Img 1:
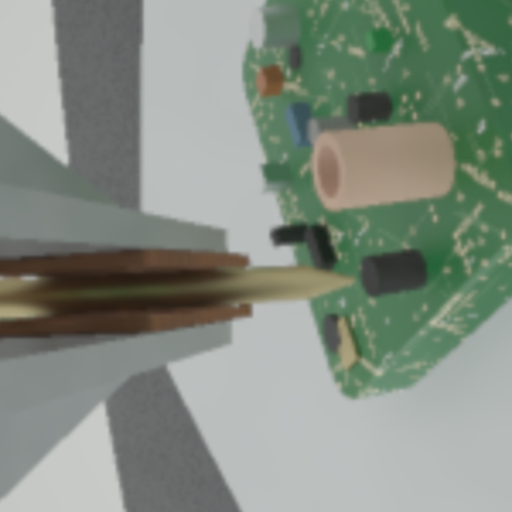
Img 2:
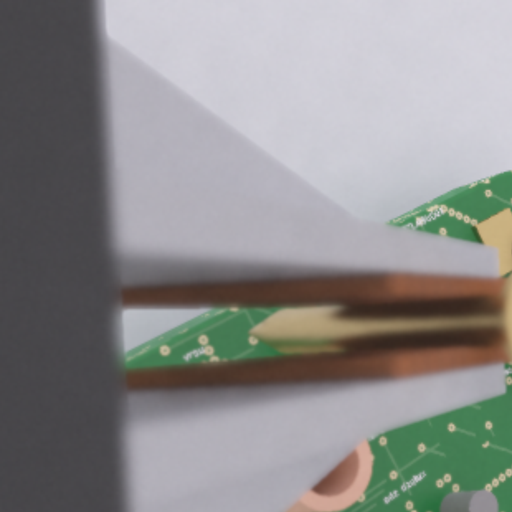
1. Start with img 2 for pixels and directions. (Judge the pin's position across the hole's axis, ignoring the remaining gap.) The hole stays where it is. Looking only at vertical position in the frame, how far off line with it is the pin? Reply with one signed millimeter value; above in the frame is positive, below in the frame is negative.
+16 mm
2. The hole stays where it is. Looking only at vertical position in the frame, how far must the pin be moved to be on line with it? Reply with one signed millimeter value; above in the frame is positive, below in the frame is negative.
-16 mm
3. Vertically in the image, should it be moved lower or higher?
Lower
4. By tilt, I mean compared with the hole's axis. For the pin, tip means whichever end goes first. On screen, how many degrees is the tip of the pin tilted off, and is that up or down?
6°, up
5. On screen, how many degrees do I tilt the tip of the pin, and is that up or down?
6°, down
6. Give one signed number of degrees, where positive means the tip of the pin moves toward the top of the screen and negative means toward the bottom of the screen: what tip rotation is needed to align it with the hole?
-6
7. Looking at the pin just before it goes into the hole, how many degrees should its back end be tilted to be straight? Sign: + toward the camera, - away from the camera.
+2°
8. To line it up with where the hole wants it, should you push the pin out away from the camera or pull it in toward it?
Push out
